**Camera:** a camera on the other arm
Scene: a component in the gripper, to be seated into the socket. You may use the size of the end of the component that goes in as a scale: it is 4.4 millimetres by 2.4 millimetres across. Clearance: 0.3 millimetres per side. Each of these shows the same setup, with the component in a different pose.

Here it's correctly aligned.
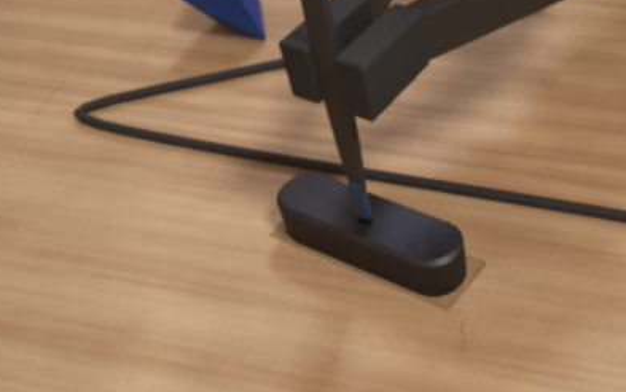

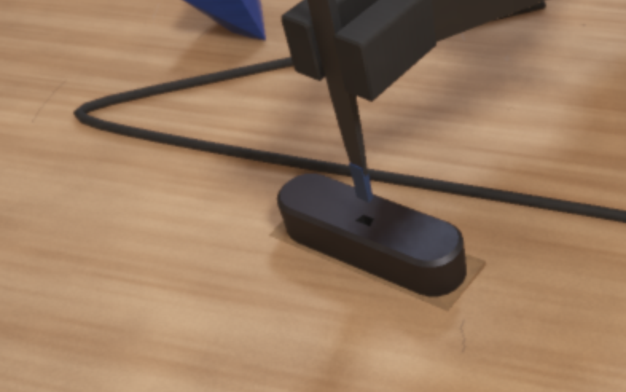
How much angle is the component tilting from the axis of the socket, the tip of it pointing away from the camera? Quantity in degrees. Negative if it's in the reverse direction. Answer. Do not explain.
0
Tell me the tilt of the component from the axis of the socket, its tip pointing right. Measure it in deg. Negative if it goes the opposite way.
0
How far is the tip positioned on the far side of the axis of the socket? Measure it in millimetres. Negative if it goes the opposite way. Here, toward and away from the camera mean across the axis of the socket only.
0.1

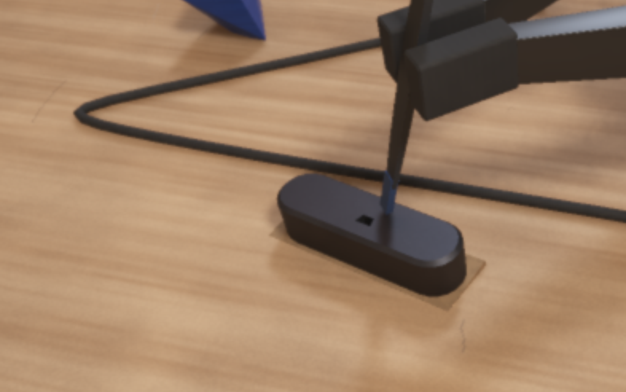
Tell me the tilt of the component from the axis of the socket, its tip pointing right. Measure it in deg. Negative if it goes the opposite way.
-15
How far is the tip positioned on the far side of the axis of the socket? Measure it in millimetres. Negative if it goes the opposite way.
1.4

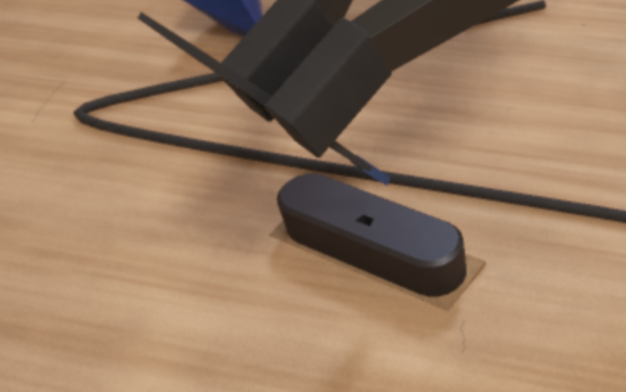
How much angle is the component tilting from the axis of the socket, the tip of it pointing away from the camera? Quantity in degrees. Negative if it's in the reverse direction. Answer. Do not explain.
18
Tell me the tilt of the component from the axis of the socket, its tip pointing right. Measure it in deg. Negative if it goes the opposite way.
27
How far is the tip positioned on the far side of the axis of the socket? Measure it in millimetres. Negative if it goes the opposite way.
-1.6

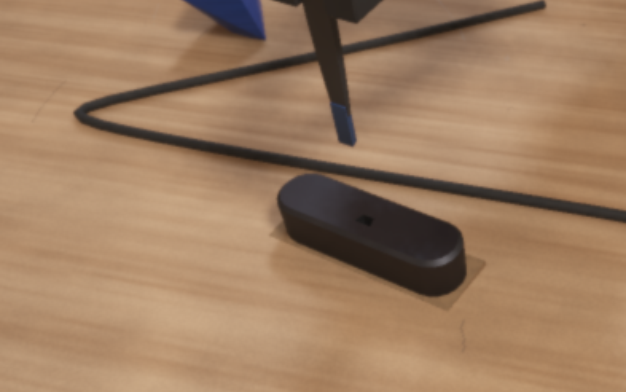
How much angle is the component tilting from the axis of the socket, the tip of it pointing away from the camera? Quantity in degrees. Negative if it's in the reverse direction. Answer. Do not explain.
0
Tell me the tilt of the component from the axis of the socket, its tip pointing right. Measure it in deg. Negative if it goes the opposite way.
0
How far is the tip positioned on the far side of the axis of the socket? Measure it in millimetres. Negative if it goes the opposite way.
-1.8

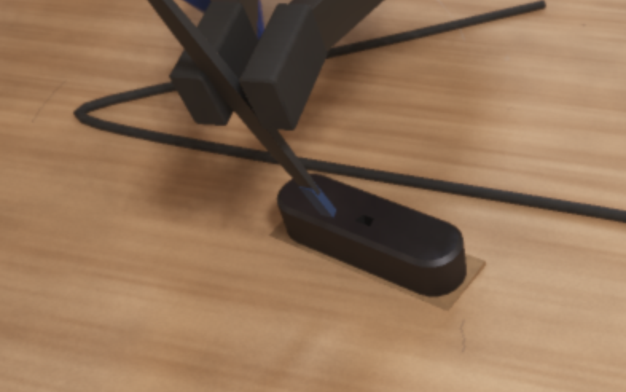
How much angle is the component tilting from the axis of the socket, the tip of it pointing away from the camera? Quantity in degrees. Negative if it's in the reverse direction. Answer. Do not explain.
3
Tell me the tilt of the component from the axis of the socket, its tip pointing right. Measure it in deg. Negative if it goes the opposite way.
17
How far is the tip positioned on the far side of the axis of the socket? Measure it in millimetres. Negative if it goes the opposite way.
-1.4

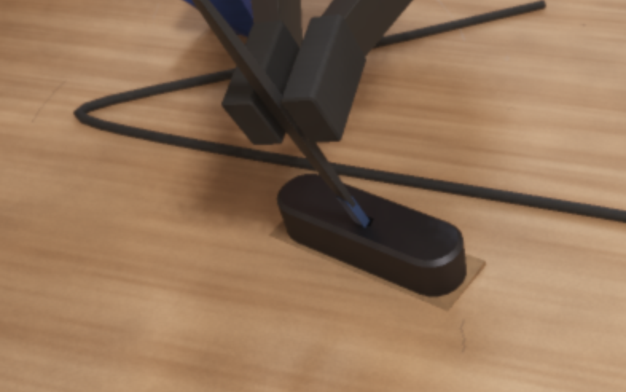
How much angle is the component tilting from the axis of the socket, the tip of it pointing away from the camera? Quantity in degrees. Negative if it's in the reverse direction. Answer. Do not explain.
6
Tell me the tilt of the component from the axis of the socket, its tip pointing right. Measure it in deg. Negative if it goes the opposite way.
15
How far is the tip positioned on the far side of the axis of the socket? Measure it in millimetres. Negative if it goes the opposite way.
-0.9

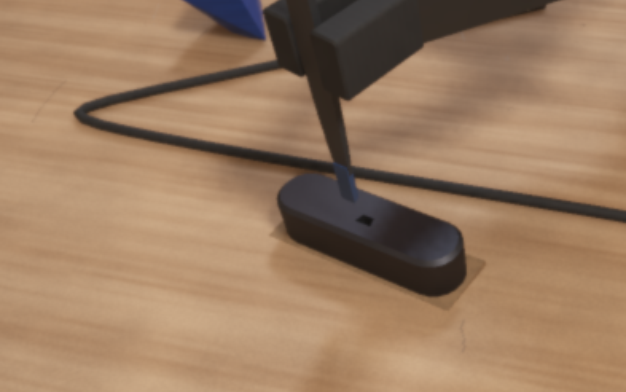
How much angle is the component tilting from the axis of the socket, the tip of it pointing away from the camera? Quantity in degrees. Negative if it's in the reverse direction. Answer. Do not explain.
0
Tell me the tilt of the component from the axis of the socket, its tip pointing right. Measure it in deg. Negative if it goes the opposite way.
0
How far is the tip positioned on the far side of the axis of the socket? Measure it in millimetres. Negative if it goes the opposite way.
-2.2
